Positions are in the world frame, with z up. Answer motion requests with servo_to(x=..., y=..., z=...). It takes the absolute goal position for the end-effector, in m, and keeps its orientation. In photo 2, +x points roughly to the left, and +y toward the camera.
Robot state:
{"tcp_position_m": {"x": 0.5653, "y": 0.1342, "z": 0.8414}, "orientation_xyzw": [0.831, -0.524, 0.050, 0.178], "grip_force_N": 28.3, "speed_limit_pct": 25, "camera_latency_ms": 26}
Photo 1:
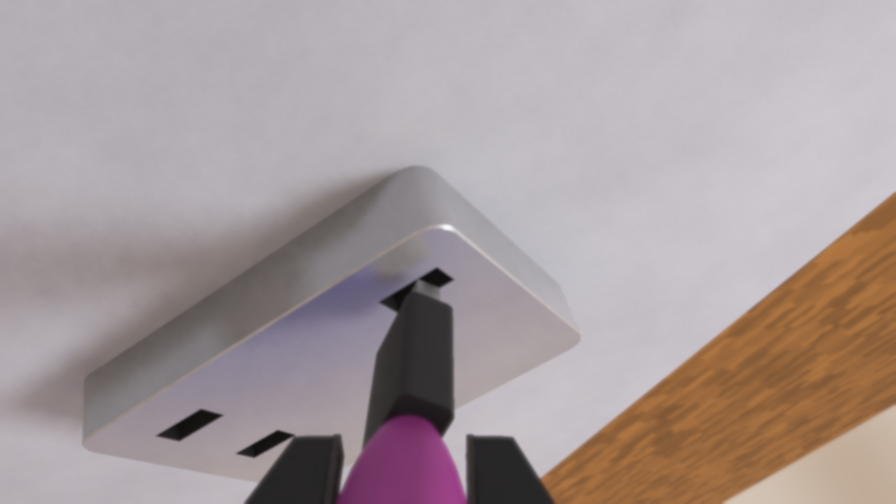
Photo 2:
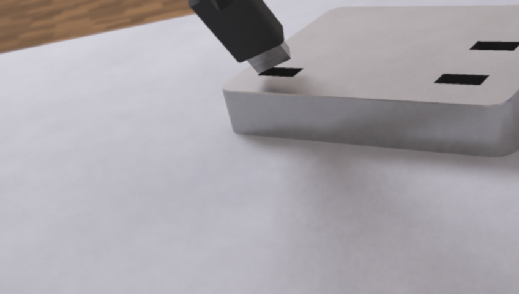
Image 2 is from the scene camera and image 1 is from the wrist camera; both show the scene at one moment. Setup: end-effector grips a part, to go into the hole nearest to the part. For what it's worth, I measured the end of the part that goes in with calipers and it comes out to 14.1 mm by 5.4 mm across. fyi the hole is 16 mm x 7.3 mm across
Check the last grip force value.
28.3 N

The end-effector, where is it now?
{"x": 0.5653, "y": 0.1342, "z": 0.8414}

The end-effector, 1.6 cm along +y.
servo_to(x=0.5653, y=0.1502, z=0.8414)
